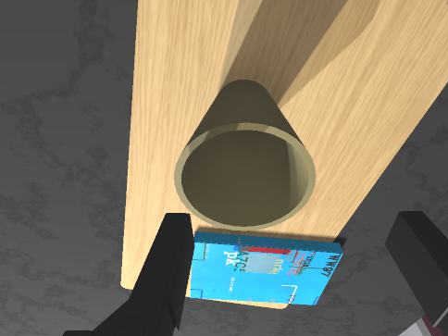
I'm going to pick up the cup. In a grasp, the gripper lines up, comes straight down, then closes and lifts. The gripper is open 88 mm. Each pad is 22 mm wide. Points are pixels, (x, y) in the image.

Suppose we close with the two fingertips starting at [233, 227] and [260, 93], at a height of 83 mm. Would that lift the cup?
Yes.
